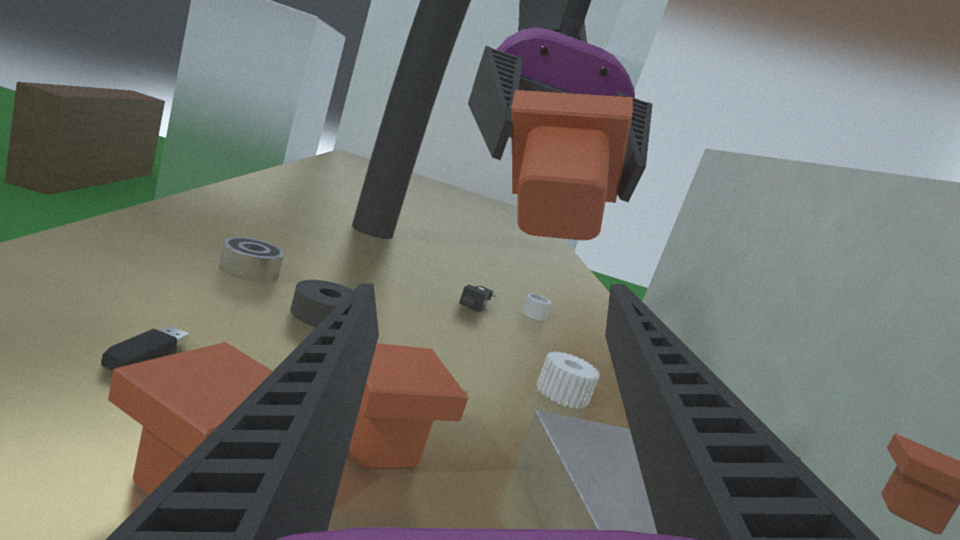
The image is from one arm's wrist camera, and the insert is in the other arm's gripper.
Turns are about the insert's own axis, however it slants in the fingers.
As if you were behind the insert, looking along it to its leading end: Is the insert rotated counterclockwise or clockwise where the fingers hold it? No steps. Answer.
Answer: Clockwise
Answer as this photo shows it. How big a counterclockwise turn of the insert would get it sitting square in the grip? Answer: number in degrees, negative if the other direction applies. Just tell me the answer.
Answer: -18
